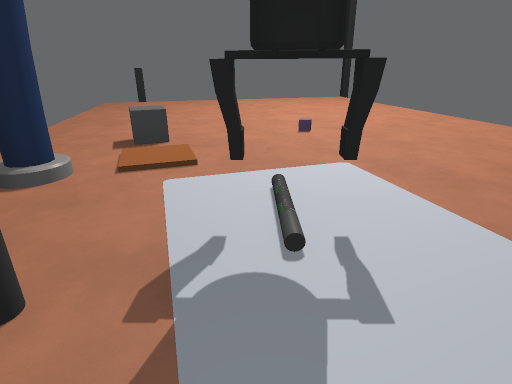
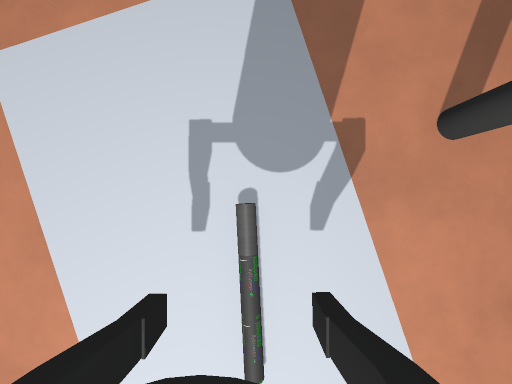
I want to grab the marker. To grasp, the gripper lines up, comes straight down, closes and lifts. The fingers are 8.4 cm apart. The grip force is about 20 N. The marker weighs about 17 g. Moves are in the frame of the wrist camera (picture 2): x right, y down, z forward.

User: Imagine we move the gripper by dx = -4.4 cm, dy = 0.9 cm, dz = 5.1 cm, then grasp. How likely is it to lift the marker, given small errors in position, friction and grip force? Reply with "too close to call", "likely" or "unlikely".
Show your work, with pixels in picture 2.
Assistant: Open fingertips: [138, 286] and [241, 286]
Their height above the table: 0.6 cm
Way in: a finger hits the marker at [248, 279].
Answer: unlikely

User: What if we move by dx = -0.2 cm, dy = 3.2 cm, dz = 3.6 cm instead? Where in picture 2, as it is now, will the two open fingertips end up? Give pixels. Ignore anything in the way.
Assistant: [184, 326] and [297, 325]

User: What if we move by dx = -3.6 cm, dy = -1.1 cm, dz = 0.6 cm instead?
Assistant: [112, 285] and [250, 284]

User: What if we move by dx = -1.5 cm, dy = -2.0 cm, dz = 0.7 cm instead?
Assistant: [146, 270] and [283, 269]
